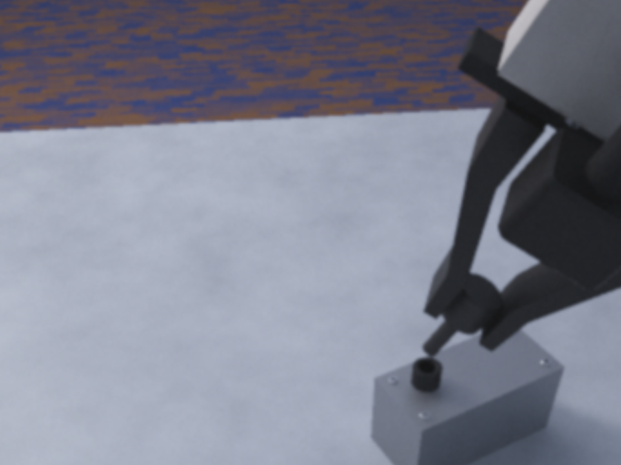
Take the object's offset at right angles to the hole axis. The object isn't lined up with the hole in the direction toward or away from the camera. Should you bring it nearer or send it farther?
Farther
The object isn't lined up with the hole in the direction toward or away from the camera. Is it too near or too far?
Too near
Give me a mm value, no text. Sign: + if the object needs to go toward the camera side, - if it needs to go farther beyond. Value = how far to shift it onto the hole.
-2.6
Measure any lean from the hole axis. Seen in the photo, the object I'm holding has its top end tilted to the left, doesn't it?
No
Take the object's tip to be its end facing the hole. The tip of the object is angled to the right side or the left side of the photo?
It is angled to the left side.
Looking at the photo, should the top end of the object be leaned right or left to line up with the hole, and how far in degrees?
Left, 27°
